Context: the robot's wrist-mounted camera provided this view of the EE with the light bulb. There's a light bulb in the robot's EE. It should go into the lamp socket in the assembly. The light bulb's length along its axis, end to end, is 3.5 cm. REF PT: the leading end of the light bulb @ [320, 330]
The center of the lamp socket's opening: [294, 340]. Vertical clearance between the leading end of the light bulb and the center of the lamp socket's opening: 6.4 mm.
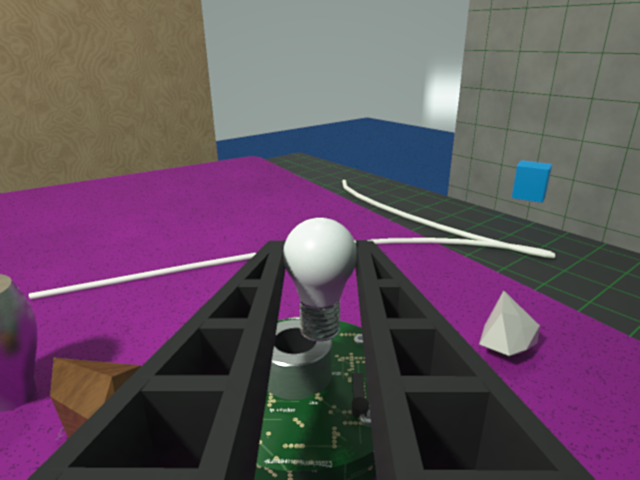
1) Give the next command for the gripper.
Shift the light bulb 7.7 mm left and 4.1 mm farther from the camera. Then guide it straight in.
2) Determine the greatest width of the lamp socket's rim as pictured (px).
44 px
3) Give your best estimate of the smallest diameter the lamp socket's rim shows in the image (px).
27 px
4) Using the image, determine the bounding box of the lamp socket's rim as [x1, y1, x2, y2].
[273, 327, 316, 354]
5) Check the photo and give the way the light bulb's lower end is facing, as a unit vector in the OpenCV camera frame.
[0.00, 0.91, 0.41]
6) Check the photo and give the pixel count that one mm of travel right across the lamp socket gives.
3.2
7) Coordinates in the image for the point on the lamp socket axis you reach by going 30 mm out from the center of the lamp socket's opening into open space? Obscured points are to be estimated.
[291, 253]
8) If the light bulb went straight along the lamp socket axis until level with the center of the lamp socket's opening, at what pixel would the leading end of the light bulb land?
[320, 347]
